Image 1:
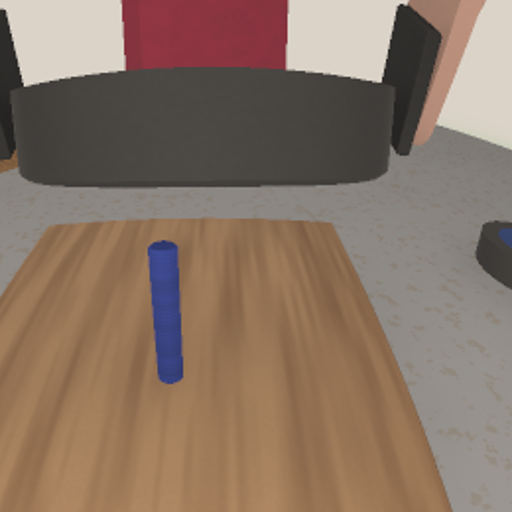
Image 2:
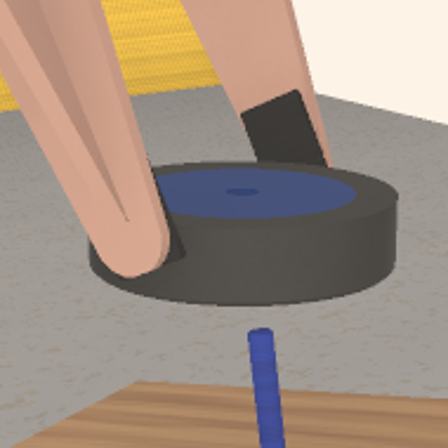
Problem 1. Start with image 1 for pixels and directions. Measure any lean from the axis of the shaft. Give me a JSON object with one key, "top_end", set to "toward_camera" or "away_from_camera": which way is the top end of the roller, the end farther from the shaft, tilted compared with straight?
{"top_end": "away_from_camera"}

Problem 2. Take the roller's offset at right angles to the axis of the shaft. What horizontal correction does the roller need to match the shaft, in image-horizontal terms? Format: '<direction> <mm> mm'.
left 6 mm

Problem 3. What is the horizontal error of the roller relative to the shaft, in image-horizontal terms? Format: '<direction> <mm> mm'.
right 6 mm

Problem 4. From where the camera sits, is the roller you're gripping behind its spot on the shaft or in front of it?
Behind
